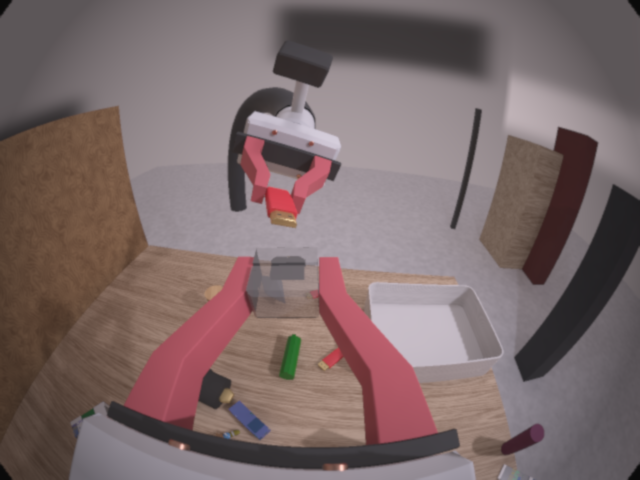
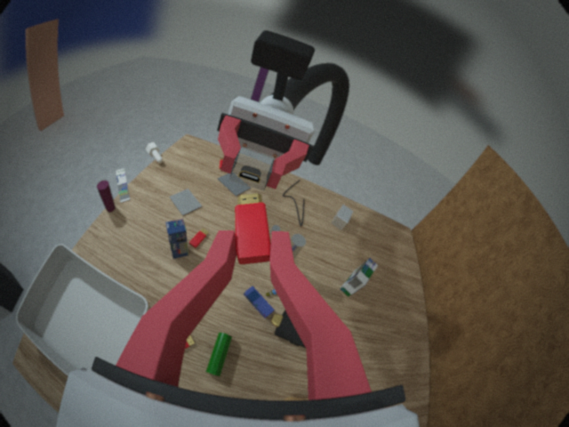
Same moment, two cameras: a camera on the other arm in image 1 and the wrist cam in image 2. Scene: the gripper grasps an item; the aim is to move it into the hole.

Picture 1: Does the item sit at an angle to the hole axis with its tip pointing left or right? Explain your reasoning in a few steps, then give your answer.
Tip at (284, 222)
30 mm back along its center line: (278, 200)
If it were straight, that would be at (288, 196)
The difference has a component of 9.7 px left
At about 1.57 px/mm, that's 9.7 / 1.57 = 6.2 mm
Its tail end leans asin(6.2 / 30) = 12° that way, so its tip points right
Answer: Right

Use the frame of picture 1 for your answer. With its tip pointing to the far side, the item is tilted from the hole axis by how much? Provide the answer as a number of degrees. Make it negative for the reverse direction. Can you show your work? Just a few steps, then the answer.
Tip at (284, 222)
30 mm back along its center line: (278, 200)
If it were straight, that would be at (288, 196)
The difference has a component of 3.8 px to the far side
At about 1.38 px/mm, that's 3.8 / 1.38 = 2.8 mm
Its tail end leans asin(2.8 / 30) = 5° that way, so its tip points to the near side
Answer: -5

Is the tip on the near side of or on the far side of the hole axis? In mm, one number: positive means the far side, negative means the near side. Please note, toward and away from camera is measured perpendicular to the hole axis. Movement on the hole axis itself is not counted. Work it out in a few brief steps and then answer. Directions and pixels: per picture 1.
Picture 1: tip at (284, 222), hole at (288, 261)
Picture 2: tip at (249, 196), hole at (249, 176)
Let g be the gap along the axis, d the offset away from picture 1's camera, and s the offset to the right in picture 1
s ≈ -4.0 mm
In picture 1 it looks 20.1 mm out along the axis: 0.68 g - 0.73 d - 0.02 s = 20.1
In picture 2 it looks 11.2 mm out along the axis: 0.54 g + 0.83 d + 0.13 s = 11.2
Solving: g = 26.3 mm, d = -3.0 mm
Answer: -3.0

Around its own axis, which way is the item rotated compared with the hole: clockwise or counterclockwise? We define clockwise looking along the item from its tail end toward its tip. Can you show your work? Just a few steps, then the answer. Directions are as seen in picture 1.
Across its tip, its midline runs from (272, 220) to (297, 225)
Matched to the hole, that would run from (271, 224) to (297, 221)
So it's rolled about 20° counterclockwise
Answer: Counterclockwise

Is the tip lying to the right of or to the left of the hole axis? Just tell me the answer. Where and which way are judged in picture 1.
Left

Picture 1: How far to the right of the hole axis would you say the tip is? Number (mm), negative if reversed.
-4.0
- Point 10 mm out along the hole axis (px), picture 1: (289, 247)
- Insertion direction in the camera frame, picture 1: [0.03, 0.61, -0.79]
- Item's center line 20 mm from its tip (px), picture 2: (251, 222)
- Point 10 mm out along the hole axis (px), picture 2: (247, 184)
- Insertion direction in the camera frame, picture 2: [0.03, -0.65, 0.76]
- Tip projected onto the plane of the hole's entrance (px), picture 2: (255, 173)
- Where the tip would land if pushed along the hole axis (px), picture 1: (279, 255)

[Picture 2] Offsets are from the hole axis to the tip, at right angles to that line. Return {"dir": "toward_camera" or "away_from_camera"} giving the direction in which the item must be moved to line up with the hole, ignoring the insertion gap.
{"dir": "away_from_camera"}

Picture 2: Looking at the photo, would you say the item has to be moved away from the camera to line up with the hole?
Yes
